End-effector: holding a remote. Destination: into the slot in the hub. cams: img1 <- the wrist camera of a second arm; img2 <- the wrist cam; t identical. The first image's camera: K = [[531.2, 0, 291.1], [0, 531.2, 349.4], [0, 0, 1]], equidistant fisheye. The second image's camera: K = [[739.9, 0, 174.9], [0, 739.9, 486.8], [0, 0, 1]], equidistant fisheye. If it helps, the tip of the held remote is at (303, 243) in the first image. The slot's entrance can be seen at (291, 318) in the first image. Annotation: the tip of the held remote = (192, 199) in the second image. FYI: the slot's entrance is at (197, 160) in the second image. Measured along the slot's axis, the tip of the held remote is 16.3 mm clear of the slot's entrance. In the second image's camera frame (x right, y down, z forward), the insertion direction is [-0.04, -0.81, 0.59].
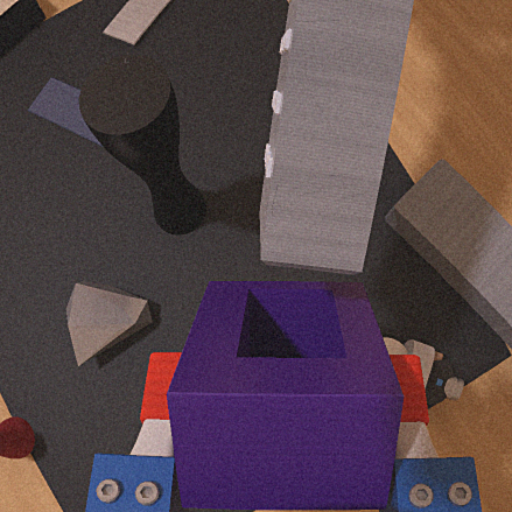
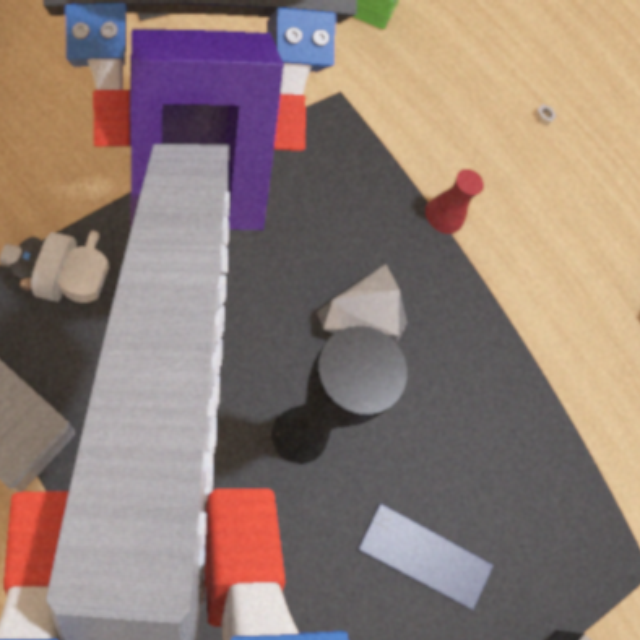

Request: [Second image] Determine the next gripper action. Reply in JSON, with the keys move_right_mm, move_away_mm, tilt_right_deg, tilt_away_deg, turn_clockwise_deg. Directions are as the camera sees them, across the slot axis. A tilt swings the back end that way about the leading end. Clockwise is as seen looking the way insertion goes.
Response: {"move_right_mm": 2.8, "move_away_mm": -2.7, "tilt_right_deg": 7, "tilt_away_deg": 3, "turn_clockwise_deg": 3}

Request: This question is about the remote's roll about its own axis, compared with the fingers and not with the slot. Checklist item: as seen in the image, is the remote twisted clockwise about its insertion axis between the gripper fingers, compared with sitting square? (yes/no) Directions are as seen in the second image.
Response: No

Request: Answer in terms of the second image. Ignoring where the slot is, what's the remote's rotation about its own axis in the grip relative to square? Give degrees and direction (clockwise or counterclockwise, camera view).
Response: 3° counterclockwise
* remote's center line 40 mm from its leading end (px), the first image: (333, 55)
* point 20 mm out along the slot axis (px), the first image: (292, 229)
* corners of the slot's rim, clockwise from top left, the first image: (248, 288), (332, 289), (347, 358), (236, 357)
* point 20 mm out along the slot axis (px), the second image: (202, 196)
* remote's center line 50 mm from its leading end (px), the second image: (175, 312)
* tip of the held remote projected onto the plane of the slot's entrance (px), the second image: (189, 169)
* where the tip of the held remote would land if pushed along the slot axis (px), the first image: (301, 313)

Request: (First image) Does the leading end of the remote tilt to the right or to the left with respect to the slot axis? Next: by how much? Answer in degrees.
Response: left, 7 deg

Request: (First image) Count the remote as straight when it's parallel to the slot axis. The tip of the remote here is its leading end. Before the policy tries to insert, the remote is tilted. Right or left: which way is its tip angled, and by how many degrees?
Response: Left, 7 degrees

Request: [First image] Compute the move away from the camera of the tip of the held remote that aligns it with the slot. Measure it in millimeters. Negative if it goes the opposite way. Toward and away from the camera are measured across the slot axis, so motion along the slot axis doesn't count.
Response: -3.2
